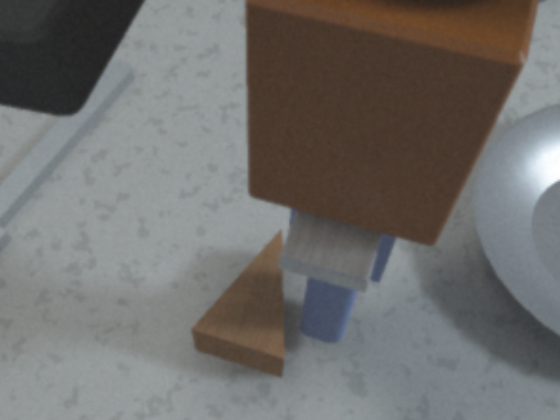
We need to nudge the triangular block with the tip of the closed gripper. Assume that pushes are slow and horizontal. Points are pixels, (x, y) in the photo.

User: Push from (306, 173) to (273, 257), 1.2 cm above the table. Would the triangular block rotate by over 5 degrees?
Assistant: No.

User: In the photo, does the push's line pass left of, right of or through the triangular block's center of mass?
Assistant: Through it
